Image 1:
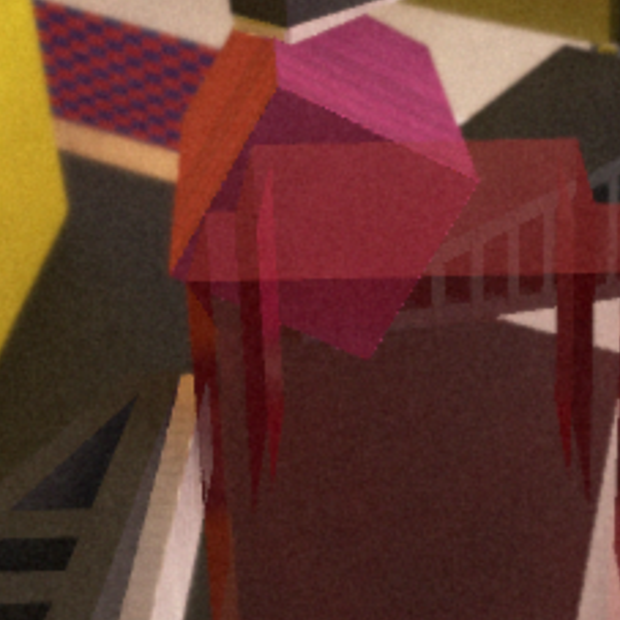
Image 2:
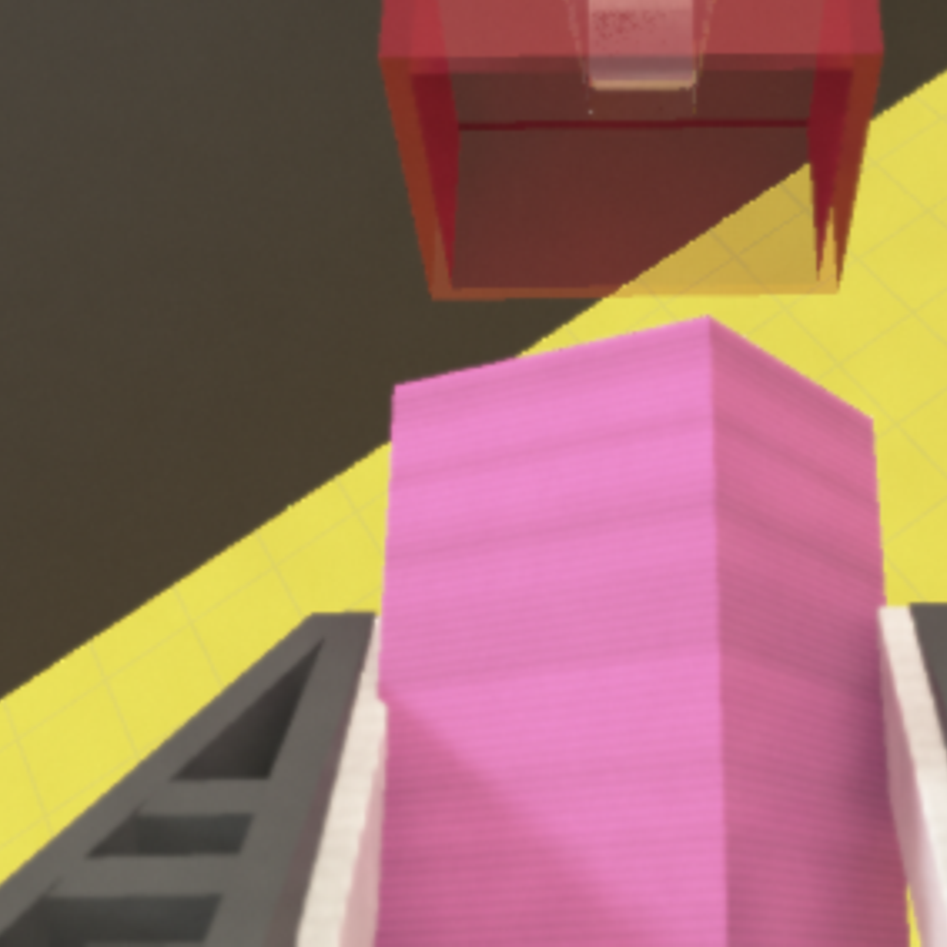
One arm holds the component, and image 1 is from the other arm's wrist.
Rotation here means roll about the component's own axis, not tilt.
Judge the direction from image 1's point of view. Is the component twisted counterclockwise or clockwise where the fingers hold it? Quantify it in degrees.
31 degrees clockwise

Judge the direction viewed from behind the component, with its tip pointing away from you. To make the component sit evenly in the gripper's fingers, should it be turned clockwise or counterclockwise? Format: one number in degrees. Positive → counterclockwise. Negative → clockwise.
-31

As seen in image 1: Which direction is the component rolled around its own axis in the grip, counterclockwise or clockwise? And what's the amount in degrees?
31 degrees clockwise

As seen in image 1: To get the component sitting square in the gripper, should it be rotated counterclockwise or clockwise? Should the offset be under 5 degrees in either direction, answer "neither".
counterclockwise
